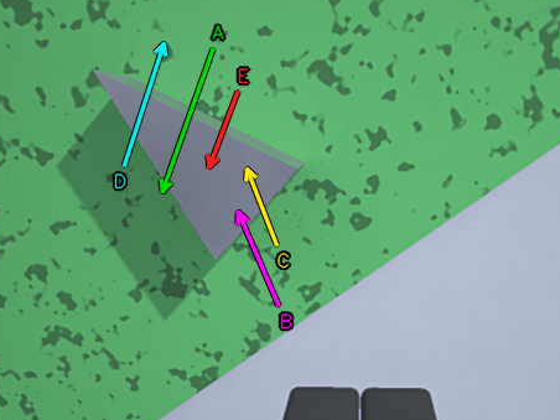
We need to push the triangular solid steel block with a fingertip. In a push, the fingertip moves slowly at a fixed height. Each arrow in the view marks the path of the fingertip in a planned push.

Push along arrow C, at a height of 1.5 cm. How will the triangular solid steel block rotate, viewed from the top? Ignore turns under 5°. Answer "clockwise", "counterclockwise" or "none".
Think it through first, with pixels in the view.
The push goes from (276, 244) to (247, 169).
In the view, it goes mostly up.
The center of mass is at (214, 166).
The push's line passes right of the center of mass.
Pushing up, right of the center of mass, turns it counterclockwise.
Answer: counterclockwise
